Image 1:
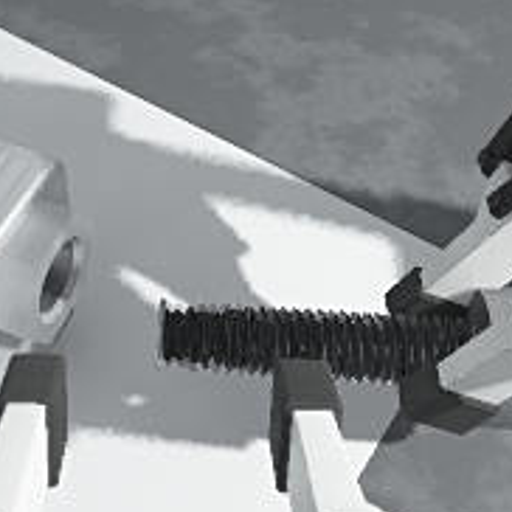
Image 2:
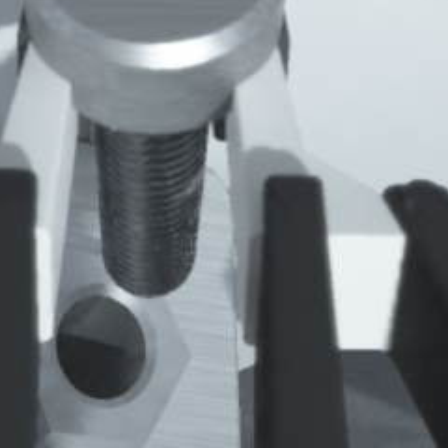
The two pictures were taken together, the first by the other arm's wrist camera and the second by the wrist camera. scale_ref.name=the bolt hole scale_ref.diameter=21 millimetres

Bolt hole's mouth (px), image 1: (61, 280)
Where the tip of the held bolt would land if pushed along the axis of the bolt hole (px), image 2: (104, 297)
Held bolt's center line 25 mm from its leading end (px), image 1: (249, 339)
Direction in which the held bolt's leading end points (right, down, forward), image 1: [-1.00, -0.06, 0.01]
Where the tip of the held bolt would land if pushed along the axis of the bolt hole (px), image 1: (65, 298)
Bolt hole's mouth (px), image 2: (104, 343)
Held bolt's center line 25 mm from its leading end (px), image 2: (150, 195)
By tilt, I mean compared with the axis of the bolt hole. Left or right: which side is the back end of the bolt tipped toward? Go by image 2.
Left
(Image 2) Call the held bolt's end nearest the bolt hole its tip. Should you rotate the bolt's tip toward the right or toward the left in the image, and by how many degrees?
Toward the left, 20°
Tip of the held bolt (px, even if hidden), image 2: (149, 250)
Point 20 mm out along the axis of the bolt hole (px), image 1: (127, 304)
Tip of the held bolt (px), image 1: (157, 333)
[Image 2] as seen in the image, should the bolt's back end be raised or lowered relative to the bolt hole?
it should be lowered.
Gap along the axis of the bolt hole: 0.029 m
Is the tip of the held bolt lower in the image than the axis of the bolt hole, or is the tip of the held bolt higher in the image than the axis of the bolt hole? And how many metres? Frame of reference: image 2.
0.009 m higher
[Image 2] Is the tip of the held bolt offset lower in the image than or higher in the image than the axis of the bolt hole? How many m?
0.009 m higher
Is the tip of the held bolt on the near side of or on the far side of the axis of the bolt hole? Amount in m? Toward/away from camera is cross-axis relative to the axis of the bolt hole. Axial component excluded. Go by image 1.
0.008 m to the far side
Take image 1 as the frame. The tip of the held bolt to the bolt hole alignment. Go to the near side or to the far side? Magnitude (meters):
0.008 m to the near side
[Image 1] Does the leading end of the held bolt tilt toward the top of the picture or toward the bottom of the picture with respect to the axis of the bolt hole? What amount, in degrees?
17° down
